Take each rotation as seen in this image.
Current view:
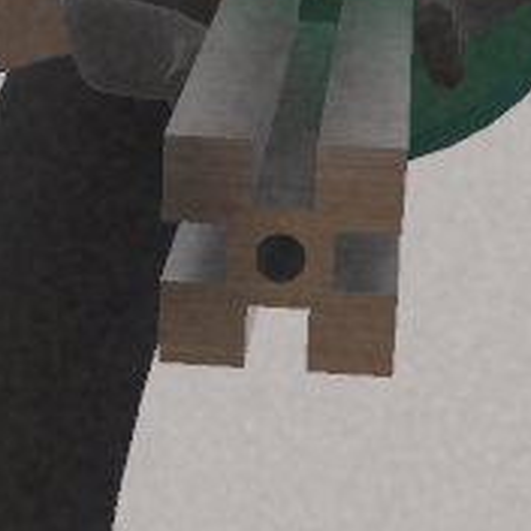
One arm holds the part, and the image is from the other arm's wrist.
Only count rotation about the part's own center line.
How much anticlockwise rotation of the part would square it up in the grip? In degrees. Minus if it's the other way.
18
